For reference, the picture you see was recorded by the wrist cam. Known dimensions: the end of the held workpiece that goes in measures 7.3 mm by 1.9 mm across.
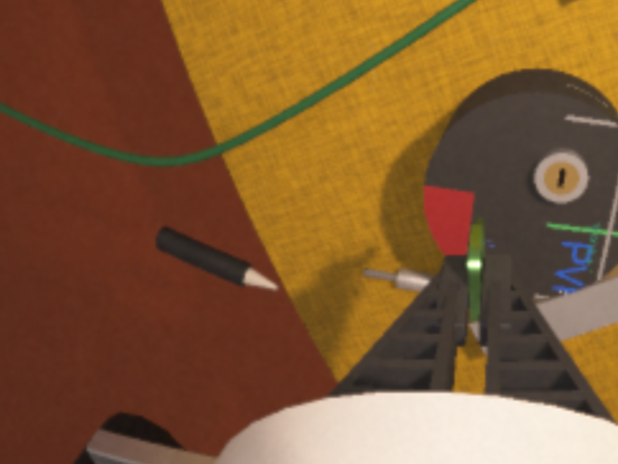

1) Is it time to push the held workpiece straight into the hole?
No. Swing the held workpiece's tail end 3.3° left, pivoting on its tip. Roll it 7.8° clockwise, as seen from its tail end. Move the held workpiece 26.5 mm right and 2.8 mm closer to the camera. Then push it straight in.

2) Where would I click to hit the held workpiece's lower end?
[480, 224]

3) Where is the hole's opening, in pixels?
[561, 178]

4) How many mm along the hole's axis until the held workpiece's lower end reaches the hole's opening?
Hard to tell from this far: roughly 25 to 49 mm. A closer look would settle it.

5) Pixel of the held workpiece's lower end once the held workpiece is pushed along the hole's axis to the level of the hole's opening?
[490, 180]

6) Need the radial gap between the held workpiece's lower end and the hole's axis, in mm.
26.6 mm
